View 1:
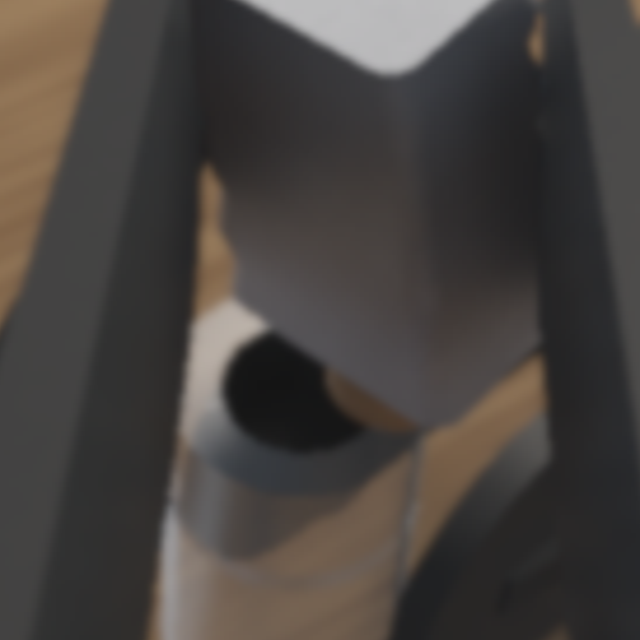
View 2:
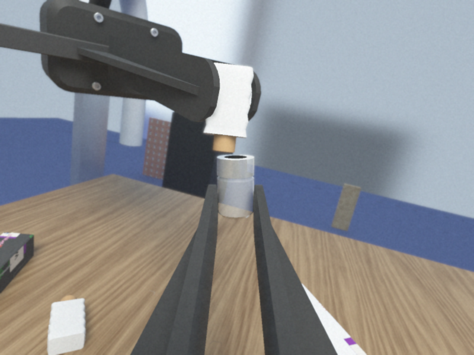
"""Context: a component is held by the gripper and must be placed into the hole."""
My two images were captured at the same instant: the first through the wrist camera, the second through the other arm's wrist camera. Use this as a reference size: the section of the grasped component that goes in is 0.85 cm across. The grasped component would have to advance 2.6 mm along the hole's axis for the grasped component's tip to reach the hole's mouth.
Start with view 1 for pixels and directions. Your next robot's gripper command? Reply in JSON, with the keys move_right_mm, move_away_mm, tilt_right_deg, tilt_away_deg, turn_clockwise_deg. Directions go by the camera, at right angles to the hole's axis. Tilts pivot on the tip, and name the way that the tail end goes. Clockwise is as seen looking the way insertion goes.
{"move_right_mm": -5.6, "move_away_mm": 0.2, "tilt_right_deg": 10, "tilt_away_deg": 2, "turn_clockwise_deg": 0}
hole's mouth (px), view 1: (301, 386)
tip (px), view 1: (403, 370)
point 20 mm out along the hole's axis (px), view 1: (323, 134)
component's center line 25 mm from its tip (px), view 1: (359, 46)
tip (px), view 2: (223, 151)
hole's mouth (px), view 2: (235, 157)
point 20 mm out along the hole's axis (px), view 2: (235, 105)
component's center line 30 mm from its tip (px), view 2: (232, 71)
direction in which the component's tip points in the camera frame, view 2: [-0.11, 0.99, 0.09]
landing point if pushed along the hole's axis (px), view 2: (223, 158)
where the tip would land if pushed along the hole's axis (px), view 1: (399, 400)
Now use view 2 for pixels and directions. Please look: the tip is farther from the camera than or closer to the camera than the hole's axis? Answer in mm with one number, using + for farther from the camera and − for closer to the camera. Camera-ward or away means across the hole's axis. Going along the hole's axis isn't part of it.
-3
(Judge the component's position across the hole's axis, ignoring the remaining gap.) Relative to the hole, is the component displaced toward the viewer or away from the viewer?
Toward the viewer
